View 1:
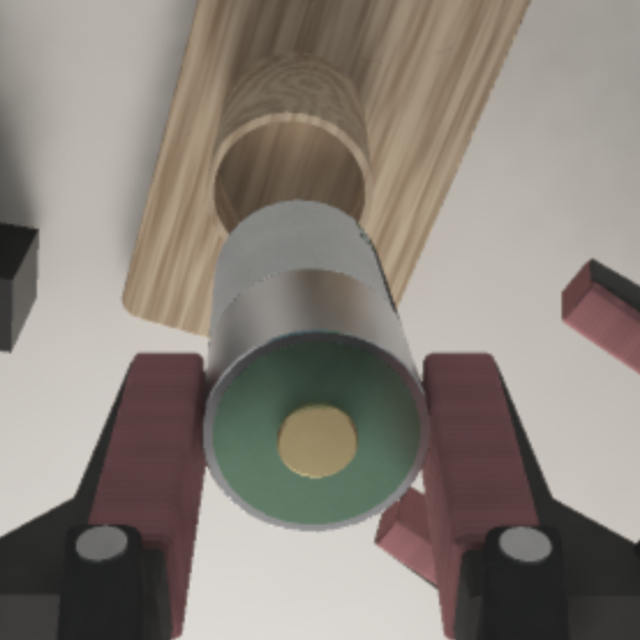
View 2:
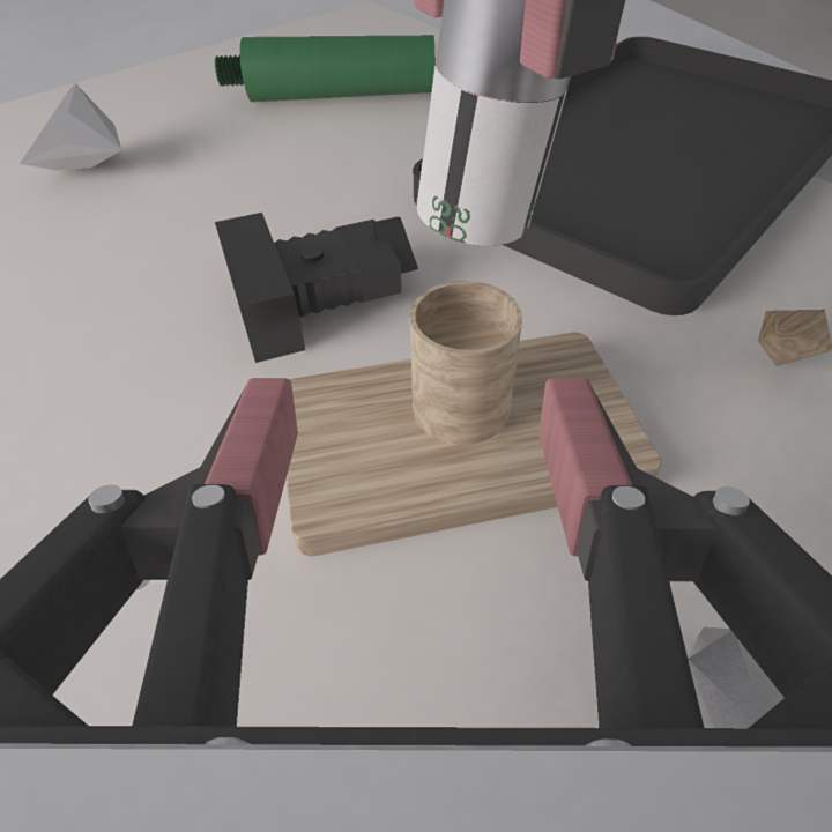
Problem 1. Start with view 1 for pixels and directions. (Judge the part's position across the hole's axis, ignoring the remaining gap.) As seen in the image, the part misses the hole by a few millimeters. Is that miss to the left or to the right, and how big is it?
To the right, 2 mm
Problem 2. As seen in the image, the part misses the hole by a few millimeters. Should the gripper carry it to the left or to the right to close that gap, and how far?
To the left, 2 mm
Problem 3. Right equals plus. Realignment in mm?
-2 mm
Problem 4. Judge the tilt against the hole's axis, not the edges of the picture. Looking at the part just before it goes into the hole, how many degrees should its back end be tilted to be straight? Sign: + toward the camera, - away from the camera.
-7.4°
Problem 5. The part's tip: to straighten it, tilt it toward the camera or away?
Toward, by 7.4°.
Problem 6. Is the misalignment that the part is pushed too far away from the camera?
Yes
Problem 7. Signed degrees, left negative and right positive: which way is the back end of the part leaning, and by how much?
+2.9°
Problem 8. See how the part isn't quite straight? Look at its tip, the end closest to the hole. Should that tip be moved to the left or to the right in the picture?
Right
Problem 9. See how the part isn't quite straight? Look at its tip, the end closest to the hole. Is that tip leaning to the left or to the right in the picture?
Left
